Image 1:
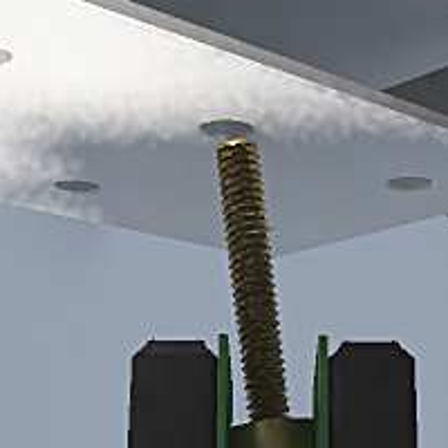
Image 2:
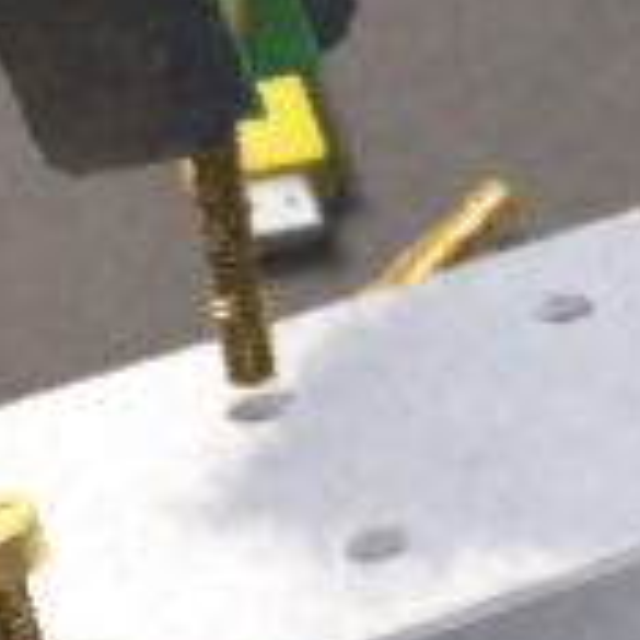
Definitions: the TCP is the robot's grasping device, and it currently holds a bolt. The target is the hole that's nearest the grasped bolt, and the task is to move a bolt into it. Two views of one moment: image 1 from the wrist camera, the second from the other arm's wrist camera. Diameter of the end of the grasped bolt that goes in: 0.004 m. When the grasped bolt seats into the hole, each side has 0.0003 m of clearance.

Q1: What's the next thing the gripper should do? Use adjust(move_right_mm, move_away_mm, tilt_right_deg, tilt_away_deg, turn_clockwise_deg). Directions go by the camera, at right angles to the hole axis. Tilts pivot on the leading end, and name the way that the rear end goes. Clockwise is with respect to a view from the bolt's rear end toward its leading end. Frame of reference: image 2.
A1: adjust(-0.1, -1.1, -4, -6, 0)
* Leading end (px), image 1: [236, 145]
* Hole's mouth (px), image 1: [226, 130]
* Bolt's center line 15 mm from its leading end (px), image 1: [256, 310]
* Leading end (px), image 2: [251, 379]
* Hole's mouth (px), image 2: [257, 406]
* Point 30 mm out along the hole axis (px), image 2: [158, 5]
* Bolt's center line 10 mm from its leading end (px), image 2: [230, 246]
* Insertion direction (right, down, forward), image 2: [0.10, 0.80, 0.59]
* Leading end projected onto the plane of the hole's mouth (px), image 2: [256, 400]
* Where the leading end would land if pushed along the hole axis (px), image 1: [236, 127]
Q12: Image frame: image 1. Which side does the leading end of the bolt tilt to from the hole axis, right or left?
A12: Left
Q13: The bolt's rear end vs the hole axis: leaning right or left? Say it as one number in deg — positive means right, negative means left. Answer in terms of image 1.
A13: 7
